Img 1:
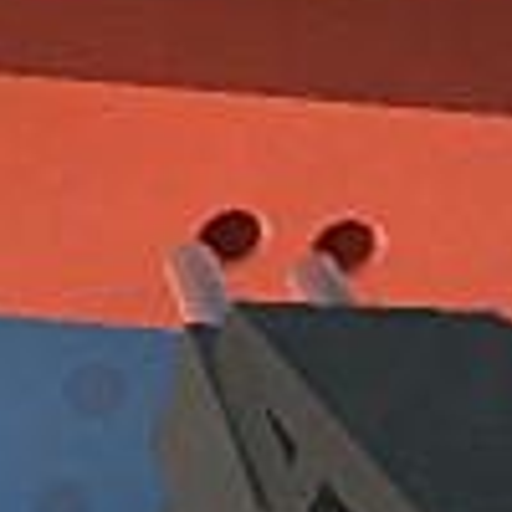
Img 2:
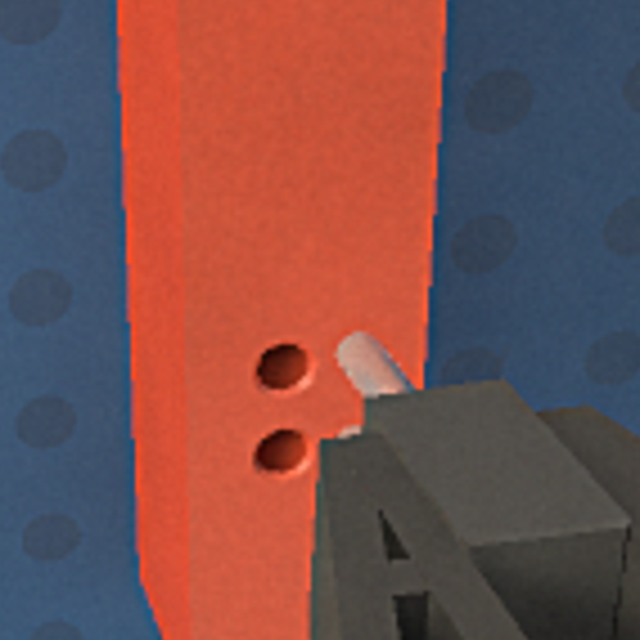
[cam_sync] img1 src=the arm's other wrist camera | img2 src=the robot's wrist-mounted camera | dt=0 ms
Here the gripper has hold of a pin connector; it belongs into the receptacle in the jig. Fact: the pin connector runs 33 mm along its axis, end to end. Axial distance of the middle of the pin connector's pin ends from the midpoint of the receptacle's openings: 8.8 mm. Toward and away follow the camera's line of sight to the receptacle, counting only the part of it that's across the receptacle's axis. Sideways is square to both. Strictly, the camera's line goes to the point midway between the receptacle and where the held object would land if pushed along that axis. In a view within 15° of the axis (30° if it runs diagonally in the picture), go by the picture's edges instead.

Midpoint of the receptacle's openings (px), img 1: (289, 244)
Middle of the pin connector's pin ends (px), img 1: (251, 267)
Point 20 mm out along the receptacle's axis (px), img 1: (372, 408)
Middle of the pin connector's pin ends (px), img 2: (355, 397)
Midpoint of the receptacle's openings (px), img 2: (284, 413)
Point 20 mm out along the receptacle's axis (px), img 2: (362, 541)
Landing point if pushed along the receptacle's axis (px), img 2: (321, 348)
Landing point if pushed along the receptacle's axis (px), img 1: (221, 202)

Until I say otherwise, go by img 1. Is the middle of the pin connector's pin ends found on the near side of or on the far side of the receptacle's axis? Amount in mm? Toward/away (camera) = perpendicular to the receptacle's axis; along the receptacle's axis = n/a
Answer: 6 mm to the near side

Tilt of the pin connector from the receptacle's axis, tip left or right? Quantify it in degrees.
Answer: 0°
